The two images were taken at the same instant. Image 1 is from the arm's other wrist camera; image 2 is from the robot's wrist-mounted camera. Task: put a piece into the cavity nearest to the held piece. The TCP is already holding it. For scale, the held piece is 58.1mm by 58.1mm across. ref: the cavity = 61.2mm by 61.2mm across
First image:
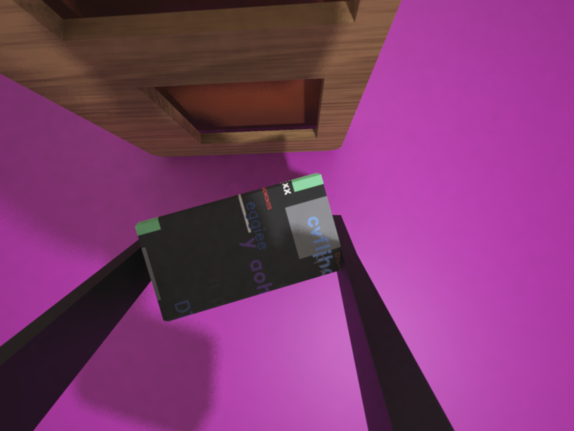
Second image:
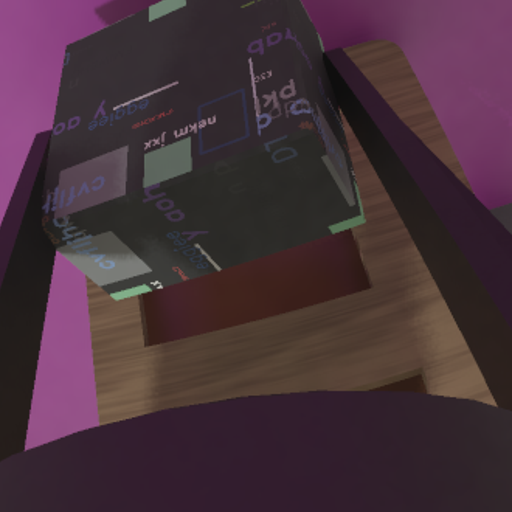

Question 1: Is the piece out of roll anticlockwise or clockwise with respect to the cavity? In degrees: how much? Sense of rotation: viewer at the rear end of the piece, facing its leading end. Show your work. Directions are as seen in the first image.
Across its leading end, its midline runs from (168, 219) to (305, 180)
Matched to the cavity, that would run from (171, 218) to (306, 180)
So it's rolled about 6° clockwise
Answer: 6° clockwise

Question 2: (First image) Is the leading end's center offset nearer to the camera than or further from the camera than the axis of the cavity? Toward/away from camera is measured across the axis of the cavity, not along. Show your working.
The first image: leading end at (238, 199), cavity at (247, 119)
The second image: leading end at (228, 165), cavity at (236, 223)
Let g be the gap along the axis, d the offset away from the first image's camera, and s the offset to the right in the first image
s ≈ -4.2 mm
In the first image it looks 30.6 mm out along the axis: 0.93 g + 0.37 d + 0.01 s = 30.6
In the second image it looks 13.6 mm out along the axis: 0.53 g + 0.81 d + 0.24 s = 13.6
Solving: g = 34.8 mm, d = -4.8 mm
Answer: nearer

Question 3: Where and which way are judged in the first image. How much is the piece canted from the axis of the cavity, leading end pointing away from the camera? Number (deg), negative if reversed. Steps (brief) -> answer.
If it were straight, the piece would be seen about 83° from end-on
It's seen about 87° from end-on
Its rear end leans 87 - 83 = 4° further from the camera, so its leading end points nearer to the camera
Answer: -4

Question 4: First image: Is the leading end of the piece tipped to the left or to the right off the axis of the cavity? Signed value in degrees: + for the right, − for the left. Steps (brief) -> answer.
Leading end at (238, 199)
30 mm back along its center line: (258, 271)
If it were straight, that would be at (238, 276)
The difference has a component of 19.9 px to the right
At about 2.54 px/mm, that's 19.9 / 2.54 = 7.8 mm
Its rear end leans asin(7.8 / 30) = 15° that way, so its leading end points to the left
Answer: -15

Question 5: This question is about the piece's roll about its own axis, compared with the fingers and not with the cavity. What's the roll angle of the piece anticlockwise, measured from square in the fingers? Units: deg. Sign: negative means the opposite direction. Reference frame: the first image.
-7
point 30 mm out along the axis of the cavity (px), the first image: (248, 189)
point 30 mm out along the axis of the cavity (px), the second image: (215, 162)
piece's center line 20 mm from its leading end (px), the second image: (188, 112)
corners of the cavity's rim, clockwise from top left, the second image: (121, 166), (312, 113), (373, 287), (144, 347)
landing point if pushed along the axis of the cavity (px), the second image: (251, 236)
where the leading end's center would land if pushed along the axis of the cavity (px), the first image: (237, 114)
